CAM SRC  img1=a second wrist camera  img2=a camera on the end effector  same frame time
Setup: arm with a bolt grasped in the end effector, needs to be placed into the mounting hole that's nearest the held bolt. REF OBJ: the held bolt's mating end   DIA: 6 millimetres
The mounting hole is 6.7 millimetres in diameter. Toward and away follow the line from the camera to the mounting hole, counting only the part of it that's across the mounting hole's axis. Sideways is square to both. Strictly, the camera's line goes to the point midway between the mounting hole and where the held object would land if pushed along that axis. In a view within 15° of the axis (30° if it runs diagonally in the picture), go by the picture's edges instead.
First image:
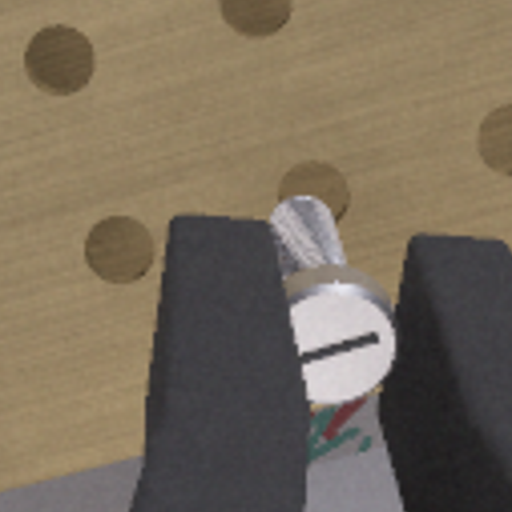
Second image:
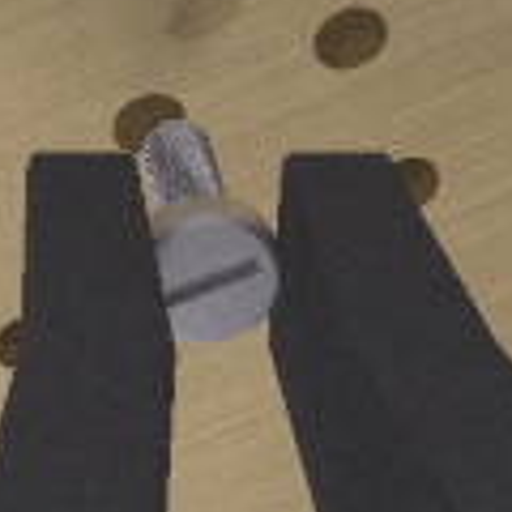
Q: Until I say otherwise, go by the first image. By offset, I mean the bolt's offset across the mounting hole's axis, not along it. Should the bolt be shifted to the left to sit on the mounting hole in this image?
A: No

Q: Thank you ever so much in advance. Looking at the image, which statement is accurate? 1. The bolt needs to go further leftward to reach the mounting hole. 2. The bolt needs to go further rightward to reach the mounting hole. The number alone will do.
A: 2

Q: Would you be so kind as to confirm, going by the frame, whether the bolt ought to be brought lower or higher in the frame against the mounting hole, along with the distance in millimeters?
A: Higher, 1.4 mm

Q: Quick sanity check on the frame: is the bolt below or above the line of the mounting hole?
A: Below

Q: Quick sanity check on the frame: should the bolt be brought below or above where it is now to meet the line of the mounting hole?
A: Above

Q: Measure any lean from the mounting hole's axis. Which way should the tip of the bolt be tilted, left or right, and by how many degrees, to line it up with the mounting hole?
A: Right, 7 degrees

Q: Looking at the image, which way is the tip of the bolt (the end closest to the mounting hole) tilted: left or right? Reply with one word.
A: left

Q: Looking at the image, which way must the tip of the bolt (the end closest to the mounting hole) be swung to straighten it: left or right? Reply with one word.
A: right

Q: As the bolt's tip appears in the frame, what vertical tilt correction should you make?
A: Tip tilted down
